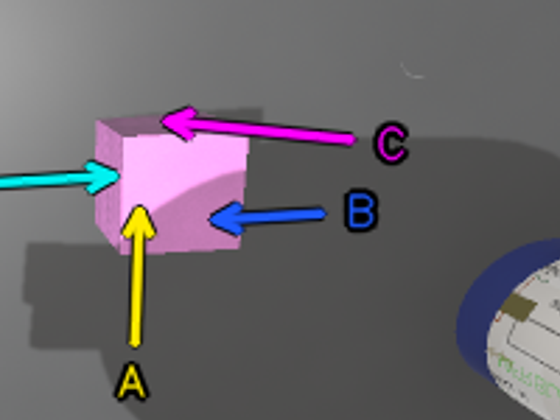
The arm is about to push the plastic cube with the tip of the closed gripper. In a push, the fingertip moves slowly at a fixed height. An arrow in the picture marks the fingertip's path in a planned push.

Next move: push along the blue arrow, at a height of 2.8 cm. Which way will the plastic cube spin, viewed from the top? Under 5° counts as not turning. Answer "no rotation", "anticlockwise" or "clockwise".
clockwise
